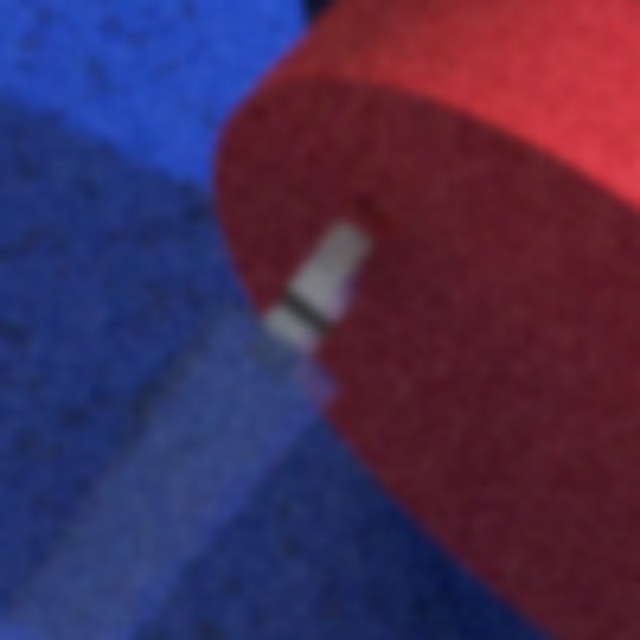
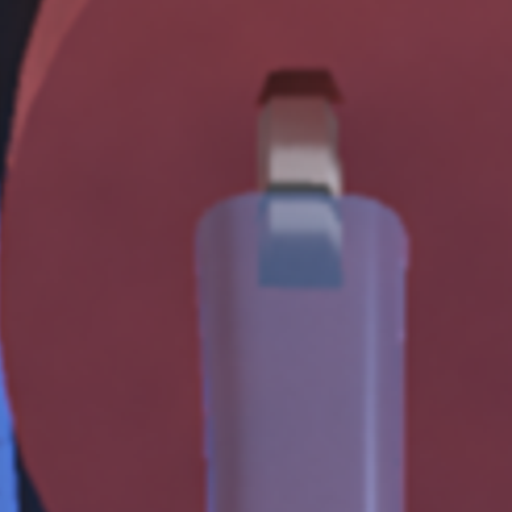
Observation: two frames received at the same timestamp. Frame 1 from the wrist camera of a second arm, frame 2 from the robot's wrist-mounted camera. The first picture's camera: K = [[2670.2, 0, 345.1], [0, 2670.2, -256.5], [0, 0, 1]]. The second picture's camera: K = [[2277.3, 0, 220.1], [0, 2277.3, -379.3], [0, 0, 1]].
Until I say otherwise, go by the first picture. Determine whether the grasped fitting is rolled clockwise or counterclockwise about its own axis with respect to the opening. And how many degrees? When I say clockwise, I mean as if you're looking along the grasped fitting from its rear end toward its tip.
Clockwise, 2.7°
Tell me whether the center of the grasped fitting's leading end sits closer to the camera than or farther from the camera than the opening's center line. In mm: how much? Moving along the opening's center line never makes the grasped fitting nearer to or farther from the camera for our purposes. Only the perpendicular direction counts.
0 mm
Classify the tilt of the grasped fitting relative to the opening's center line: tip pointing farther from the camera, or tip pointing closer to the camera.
Closer
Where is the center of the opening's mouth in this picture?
(378, 214)
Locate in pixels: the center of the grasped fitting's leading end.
(358, 234)
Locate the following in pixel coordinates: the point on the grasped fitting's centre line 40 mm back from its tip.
(97, 581)
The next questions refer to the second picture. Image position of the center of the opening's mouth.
(299, 87)
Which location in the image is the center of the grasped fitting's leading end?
(297, 108)
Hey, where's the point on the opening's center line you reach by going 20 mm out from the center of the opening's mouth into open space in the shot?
(313, 233)
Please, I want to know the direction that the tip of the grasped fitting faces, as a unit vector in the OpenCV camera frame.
[0.02, -0.55, 0.84]
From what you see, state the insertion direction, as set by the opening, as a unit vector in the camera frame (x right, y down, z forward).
[-0.01, -0.28, 0.96]
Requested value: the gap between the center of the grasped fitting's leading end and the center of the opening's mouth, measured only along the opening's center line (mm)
3 mm
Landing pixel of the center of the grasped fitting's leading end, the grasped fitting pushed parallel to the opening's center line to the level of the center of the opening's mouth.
(295, 89)
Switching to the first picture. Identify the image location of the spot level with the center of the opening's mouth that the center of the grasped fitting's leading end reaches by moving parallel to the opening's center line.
(376, 214)
